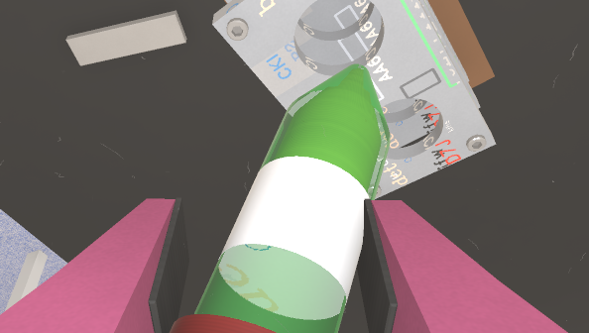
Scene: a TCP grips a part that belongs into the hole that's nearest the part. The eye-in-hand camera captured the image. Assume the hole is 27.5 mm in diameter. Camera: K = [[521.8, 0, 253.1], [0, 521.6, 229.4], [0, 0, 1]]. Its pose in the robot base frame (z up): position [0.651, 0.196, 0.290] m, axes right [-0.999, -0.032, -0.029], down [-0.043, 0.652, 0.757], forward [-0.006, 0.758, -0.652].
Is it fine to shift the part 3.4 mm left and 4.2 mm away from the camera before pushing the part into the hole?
No. Swing the part's tail end 19° right, pivoting on its tip. Then make that move, and slide it straight in.
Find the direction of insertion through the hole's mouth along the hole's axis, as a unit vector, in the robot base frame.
[0.00, 0.00, -1.00]
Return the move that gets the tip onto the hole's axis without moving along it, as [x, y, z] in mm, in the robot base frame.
[1.9, 5.0, 0.0]
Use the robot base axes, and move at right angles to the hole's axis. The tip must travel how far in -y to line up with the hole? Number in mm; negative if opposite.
-5.0
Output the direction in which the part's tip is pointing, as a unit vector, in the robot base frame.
[-0.30, -0.11, -0.95]
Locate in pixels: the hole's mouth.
(338, 36)
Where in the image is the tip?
(357, 74)
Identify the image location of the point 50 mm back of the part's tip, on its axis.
(304, 218)
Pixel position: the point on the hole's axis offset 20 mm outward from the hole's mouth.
(344, 73)
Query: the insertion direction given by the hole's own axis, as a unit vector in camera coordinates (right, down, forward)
[0.03, -0.76, 0.65]
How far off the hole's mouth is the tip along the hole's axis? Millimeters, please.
28.2 mm
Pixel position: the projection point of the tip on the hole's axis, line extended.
(346, 90)
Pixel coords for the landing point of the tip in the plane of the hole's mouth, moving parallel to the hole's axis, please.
(347, 21)
